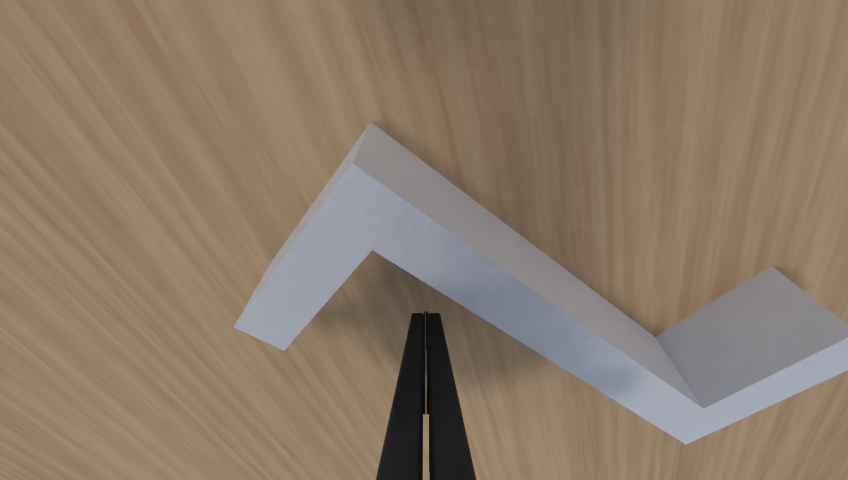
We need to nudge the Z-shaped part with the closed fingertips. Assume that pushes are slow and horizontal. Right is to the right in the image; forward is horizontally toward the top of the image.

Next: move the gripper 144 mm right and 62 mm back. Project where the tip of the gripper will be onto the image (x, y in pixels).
(734, 420)

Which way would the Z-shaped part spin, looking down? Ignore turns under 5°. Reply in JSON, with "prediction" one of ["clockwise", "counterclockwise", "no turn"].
{"prediction": "no turn"}

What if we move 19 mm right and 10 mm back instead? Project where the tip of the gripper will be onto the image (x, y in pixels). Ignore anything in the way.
(473, 342)

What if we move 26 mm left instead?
(355, 323)
